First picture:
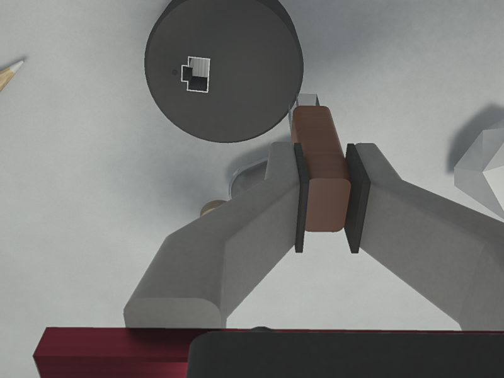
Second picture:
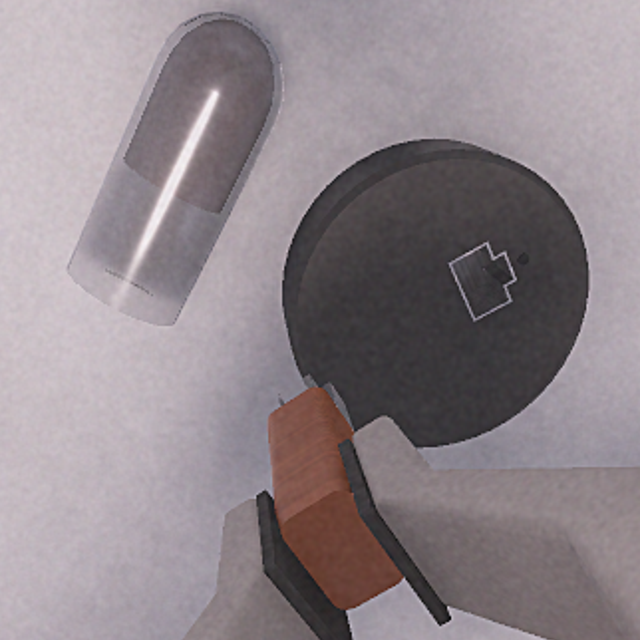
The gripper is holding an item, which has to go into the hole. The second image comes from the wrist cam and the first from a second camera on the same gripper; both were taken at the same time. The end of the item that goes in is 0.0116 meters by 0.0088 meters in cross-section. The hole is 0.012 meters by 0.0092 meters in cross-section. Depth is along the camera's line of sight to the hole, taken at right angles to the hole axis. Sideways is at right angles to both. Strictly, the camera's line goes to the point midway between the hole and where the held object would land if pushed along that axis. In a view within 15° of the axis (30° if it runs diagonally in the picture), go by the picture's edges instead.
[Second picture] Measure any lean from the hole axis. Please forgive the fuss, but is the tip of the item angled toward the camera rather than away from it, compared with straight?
No
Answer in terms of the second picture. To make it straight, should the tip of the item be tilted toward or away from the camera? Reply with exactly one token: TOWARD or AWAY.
TOWARD
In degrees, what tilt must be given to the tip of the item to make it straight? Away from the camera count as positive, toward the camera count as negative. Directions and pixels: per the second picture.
-2.0°
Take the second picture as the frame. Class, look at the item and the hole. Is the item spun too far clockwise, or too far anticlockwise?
anticlockwise
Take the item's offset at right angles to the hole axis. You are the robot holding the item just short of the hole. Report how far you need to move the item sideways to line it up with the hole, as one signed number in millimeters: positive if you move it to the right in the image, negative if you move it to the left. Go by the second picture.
+37.5 mm
